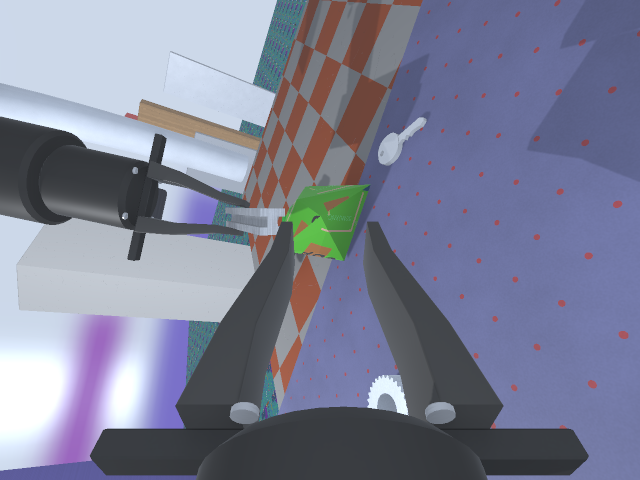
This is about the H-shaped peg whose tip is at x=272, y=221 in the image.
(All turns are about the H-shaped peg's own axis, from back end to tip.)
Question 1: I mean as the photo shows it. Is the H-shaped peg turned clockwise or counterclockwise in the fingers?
Counterclockwise
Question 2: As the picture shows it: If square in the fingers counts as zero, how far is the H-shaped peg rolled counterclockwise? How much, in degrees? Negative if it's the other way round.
+14
